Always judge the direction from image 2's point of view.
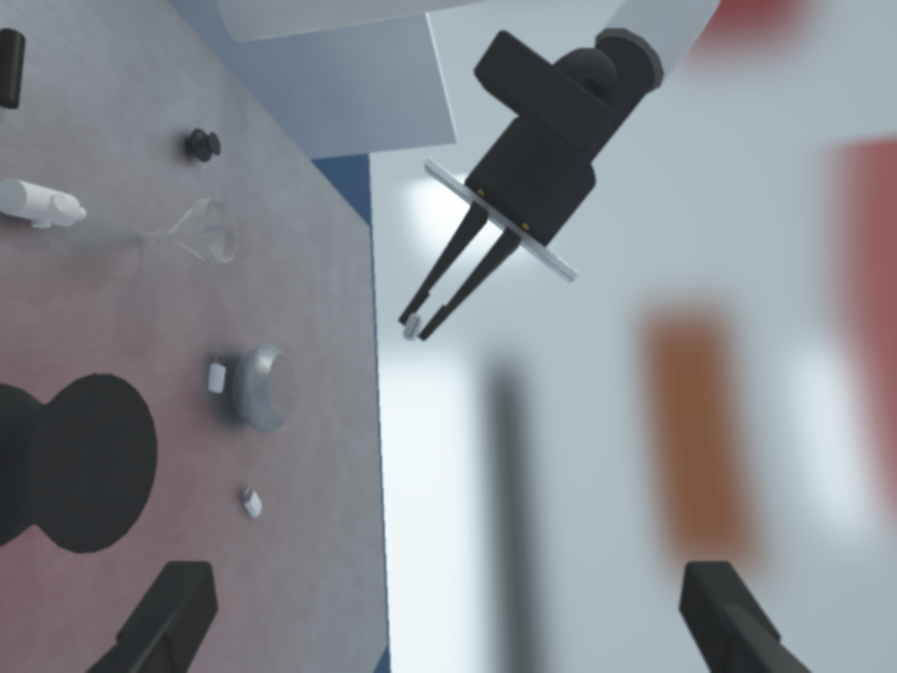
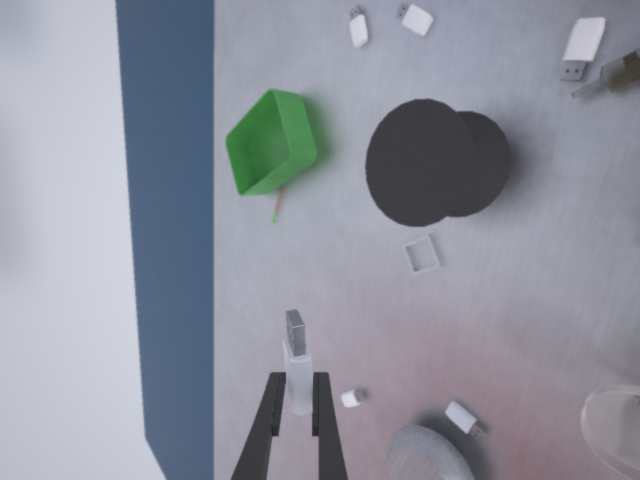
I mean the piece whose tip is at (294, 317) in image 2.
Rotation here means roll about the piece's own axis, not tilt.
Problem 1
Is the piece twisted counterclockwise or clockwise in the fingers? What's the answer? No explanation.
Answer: counterclockwise

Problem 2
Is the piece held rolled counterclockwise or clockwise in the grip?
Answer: counterclockwise

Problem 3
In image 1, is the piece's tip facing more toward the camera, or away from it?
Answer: toward
